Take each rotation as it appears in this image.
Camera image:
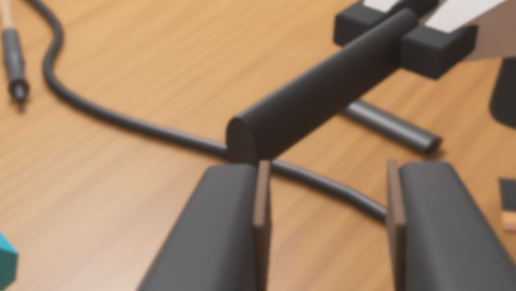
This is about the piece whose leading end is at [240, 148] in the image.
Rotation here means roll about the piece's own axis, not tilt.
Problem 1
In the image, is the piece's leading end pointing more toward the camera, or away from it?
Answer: toward

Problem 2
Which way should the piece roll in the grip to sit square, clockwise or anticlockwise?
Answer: clockwise
